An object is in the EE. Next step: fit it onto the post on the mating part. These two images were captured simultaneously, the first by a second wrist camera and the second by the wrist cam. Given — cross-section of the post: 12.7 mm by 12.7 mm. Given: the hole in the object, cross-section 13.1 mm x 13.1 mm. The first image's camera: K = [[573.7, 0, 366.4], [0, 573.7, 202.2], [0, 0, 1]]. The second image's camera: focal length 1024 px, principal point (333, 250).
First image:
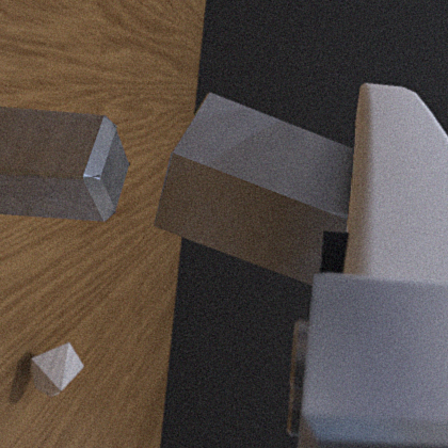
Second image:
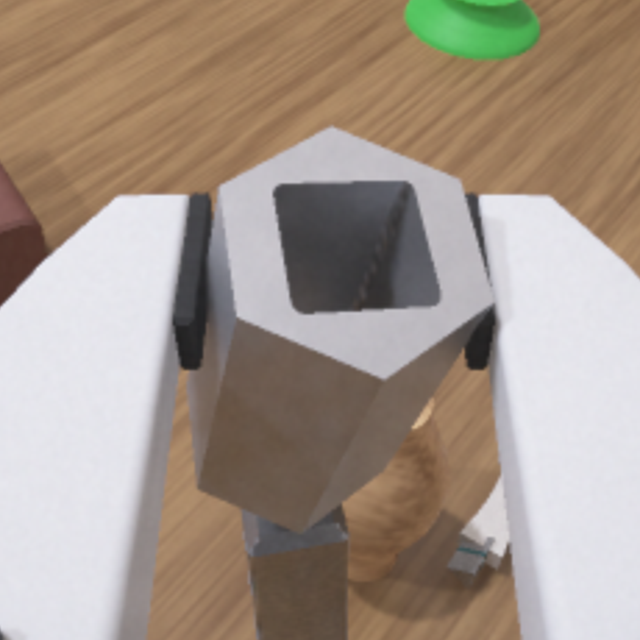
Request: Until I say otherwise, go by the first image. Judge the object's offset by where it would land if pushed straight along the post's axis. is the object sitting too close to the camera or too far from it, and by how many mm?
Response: too far from the camera, 1.5 mm
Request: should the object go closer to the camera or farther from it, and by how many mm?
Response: closer to the camera, 1.5 mm
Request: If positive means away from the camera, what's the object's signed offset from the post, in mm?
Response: +1.5 mm
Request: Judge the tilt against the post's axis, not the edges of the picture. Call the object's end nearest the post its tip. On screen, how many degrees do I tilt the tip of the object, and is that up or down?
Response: 16.7°, down
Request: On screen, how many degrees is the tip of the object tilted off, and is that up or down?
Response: 16.7°, up
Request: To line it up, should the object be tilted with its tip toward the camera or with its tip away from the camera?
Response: Tilt it 1.7° with its tip toward the camera.
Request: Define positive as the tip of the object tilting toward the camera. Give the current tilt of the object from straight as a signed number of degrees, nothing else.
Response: -1.7
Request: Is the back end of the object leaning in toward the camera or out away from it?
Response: toward
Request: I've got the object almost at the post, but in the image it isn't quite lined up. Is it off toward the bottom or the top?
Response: top
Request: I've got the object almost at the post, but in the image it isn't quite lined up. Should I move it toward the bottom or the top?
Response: bottom
